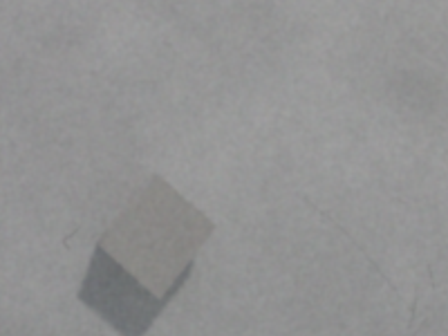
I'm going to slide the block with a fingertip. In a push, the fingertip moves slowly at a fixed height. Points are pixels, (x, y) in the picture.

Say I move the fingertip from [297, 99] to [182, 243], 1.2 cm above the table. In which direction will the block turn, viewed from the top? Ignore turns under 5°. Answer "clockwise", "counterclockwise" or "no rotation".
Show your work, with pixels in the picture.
In the picture, it goes mostly down.
The center of mass is at [155, 232].
The push's line passes right of the center of mass.
Pushing down, right of the center of mass, turns it clockwise.
Answer: clockwise
